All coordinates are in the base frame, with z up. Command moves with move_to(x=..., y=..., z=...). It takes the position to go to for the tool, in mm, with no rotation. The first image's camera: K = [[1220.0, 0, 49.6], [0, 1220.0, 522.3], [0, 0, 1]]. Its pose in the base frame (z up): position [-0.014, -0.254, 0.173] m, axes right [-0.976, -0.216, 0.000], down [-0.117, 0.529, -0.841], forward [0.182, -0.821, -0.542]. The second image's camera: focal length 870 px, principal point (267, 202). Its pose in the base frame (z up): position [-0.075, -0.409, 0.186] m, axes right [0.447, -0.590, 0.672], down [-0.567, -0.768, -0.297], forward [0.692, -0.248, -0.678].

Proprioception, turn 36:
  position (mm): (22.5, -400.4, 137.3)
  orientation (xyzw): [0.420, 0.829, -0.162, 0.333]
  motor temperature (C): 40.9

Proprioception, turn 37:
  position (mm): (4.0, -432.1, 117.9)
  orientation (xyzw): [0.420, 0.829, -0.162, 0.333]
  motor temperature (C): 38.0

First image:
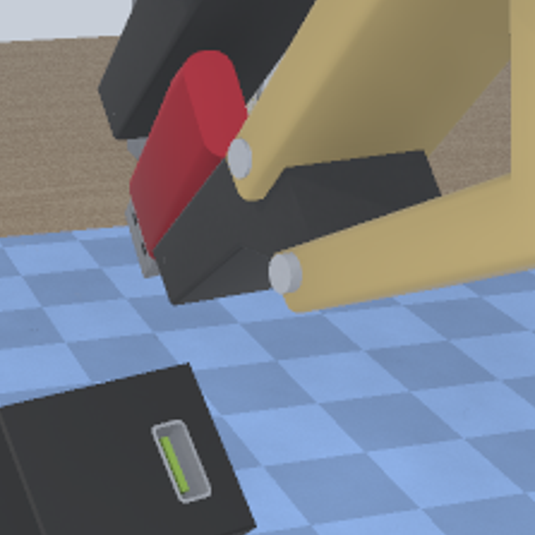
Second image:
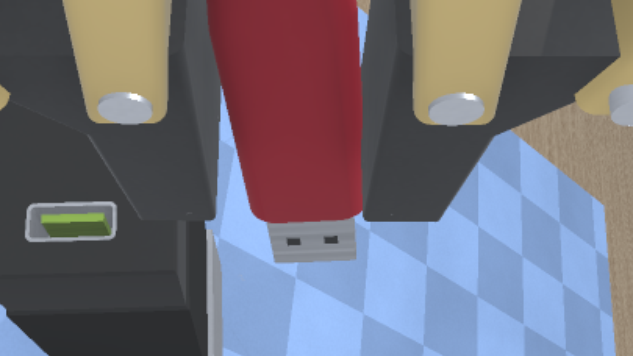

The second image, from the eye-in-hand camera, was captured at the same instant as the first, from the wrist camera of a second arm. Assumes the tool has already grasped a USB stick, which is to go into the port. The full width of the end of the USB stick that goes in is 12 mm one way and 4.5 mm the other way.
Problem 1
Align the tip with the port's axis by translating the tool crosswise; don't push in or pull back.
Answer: move_to(x=-8.3, y=-406.2, z=93.4)
